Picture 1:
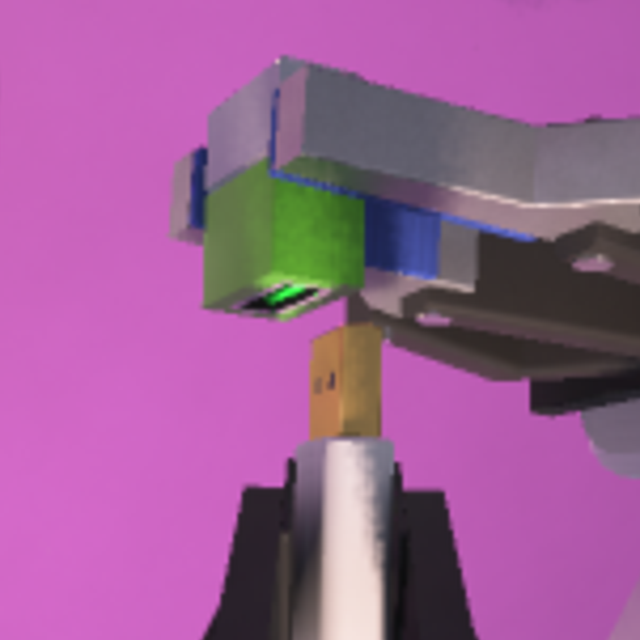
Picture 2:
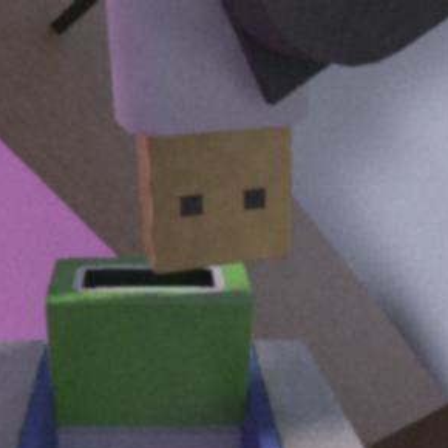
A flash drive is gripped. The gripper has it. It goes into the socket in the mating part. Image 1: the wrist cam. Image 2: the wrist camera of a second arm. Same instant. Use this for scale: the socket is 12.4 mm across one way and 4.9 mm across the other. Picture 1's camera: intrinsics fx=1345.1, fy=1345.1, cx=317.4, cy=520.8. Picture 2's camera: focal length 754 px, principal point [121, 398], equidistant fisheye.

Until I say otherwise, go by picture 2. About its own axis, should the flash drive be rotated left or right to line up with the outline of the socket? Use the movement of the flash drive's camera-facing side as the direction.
left
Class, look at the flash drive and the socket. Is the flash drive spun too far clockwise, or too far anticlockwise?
anticlockwise
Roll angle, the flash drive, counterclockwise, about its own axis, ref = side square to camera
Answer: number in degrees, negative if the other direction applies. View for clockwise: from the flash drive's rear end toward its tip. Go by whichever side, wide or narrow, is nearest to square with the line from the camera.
16
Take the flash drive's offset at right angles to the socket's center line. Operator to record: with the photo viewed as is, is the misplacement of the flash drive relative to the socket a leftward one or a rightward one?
Rightward
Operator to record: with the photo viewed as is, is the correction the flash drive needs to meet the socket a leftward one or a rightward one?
Leftward
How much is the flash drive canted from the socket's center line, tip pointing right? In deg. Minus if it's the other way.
3
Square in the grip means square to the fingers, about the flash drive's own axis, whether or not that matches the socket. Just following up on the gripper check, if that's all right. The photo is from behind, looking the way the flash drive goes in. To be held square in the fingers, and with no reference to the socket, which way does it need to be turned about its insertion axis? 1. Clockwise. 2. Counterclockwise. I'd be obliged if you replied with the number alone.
2
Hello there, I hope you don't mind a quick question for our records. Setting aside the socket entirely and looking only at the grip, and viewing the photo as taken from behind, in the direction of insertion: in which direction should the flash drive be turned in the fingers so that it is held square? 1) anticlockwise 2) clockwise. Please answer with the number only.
1
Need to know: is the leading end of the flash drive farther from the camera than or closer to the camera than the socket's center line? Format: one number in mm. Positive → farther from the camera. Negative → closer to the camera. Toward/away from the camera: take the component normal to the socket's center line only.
-4.9
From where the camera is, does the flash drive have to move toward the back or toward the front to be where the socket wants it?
back
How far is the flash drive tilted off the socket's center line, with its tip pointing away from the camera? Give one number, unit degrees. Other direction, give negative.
2
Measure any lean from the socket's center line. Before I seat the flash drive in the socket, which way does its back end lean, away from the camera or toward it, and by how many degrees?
Toward the camera, by 2 degrees.
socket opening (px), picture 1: [280, 299]
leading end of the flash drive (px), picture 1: [345, 332]
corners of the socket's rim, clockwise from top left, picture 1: [236, 307], [286, 283], [326, 290], [274, 312]
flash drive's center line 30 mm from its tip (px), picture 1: [339, 606]
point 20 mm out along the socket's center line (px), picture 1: [275, 476]
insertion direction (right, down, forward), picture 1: [0.02, -1.00, 0.08]
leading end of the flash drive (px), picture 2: [216, 256]
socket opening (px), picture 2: [148, 278]
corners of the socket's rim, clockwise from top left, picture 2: [85, 269], [212, 268], [216, 288], [81, 289]
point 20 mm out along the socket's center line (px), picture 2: [147, 66]
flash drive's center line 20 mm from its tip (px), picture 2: [209, 22]
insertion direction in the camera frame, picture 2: [0.02, 0.85, 0.53]
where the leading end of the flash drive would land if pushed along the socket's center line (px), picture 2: [215, 301]
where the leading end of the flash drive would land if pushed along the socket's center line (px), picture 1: [346, 294]
